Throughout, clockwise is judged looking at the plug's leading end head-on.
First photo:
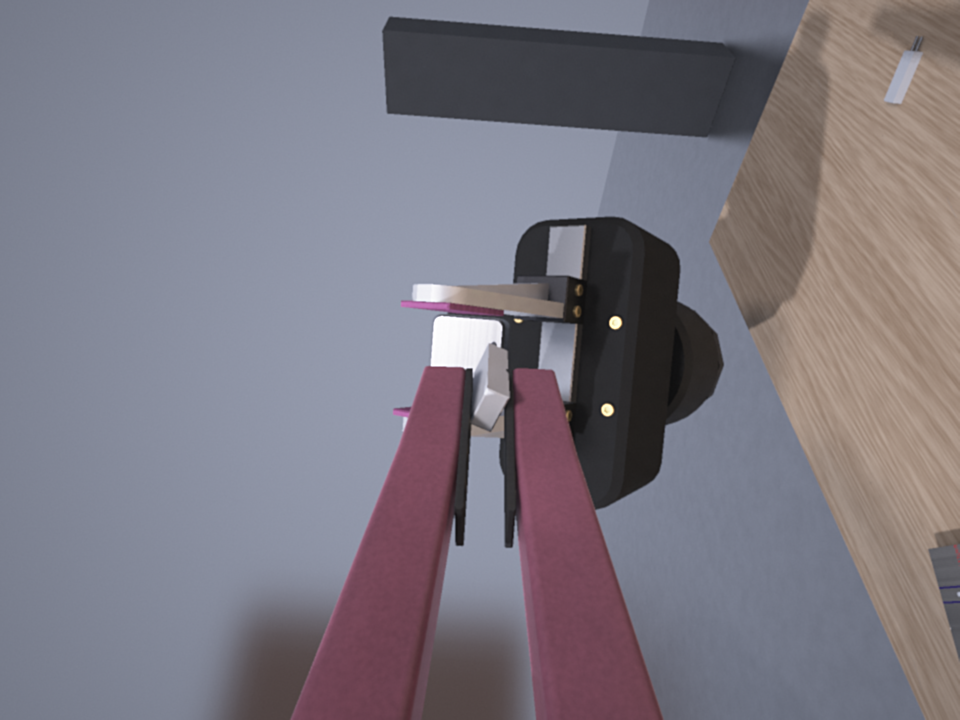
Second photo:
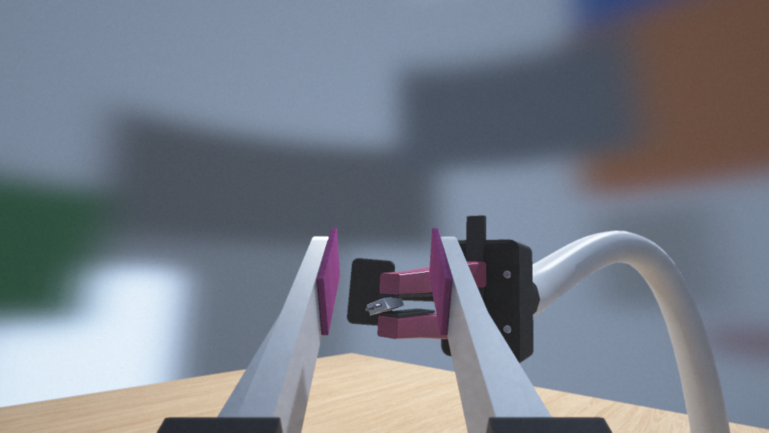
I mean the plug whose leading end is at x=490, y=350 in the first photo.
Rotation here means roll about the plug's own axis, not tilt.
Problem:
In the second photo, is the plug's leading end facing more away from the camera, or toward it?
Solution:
toward
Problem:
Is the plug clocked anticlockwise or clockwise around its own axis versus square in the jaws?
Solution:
anticlockwise
